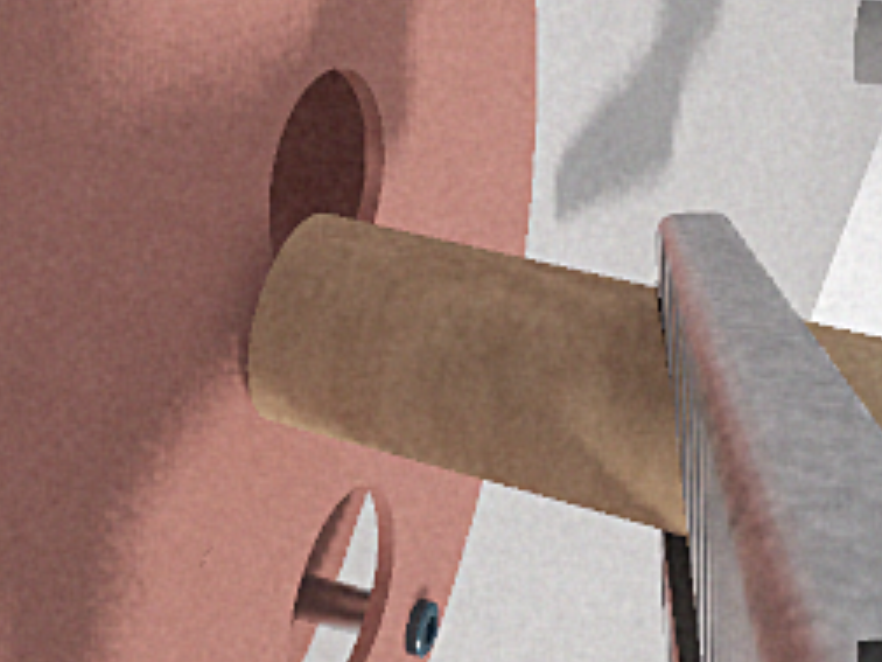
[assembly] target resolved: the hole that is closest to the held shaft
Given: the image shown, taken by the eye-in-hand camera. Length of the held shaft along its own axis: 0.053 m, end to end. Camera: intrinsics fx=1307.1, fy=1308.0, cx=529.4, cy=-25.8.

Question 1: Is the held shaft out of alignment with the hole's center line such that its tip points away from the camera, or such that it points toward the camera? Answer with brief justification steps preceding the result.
If it were straight, the held shaft would be seen about 61° from end-on
It's seen about 66° from end-on
Its tail end leans 66 - 61 = 5° away from the camera, so its tip points toward the camera
=> Toward
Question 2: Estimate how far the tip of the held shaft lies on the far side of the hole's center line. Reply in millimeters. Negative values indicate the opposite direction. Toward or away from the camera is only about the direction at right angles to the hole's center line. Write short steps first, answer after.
Tip at (301,315), hole at (331,181)
Gap along the axis ≈ 1.1 mm
Pushed straight in, it lands at (290,313)
Its miss has a component of 16.1 px toward the camera
Scale that way ≈ 5.31 px/mm
Offset = 16.1 / 5.31 = 3.0 mm
=> -3.0
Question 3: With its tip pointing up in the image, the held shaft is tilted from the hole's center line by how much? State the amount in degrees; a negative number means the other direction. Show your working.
Tip at (301,315)
30 mm back along its center line: (623,395)
If it were straight, that would be at (620,371)
The difference has a component of 25.5 px down in the image
At about 12.68 px/mm, that's 25.5 / 12.68 = 2.0 mm
Its tail end leans asin(2.0 / 30) = 4° that way, so its tip points up in the image
=> 4
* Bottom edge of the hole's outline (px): (310,297)
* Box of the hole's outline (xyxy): [268, 68, 384, 297]
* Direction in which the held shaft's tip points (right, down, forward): [-0.94, -0.14, 0.30]
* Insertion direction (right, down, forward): [-0.93, -0.06, 0.36]
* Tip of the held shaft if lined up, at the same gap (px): (341,182)
